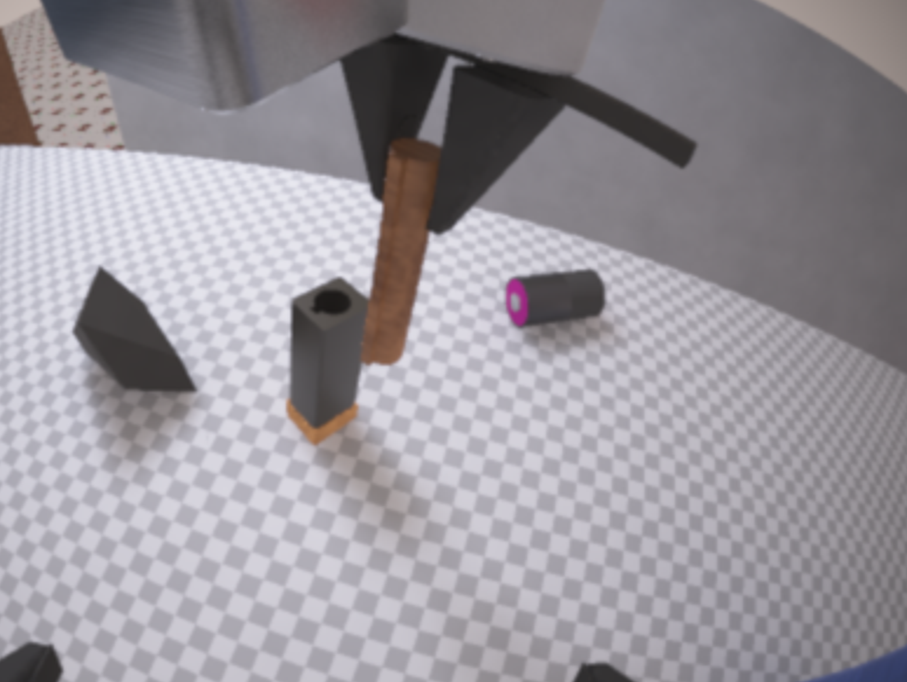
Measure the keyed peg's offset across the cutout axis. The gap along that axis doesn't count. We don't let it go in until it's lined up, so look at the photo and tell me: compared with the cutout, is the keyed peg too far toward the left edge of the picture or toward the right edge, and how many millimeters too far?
Toward the right edge, 22.6 mm
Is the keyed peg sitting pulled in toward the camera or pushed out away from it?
Pulled in toward the camera, 30.7 mm.
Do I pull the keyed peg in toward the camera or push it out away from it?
Push it out away from the camera, 30.7 mm.
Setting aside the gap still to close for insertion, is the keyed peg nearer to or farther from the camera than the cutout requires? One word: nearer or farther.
nearer
